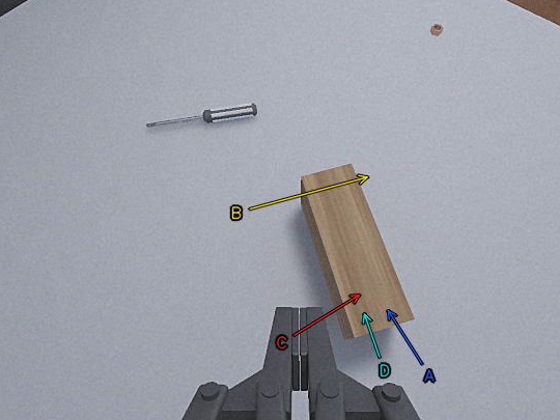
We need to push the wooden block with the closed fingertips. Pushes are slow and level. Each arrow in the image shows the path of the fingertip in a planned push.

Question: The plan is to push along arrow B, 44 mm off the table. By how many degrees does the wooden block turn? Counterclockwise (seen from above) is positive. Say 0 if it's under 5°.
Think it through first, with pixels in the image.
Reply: The push goes from (249, 209) to (367, 177).
In the image, it goes mostly right.
The center of mass is at (347, 251). Projected to the push's height, it's at (349, 247).
The push's line passes above the center of mass.
Pushing right, above the center of mass, turns it clockwise.
Answer: -48
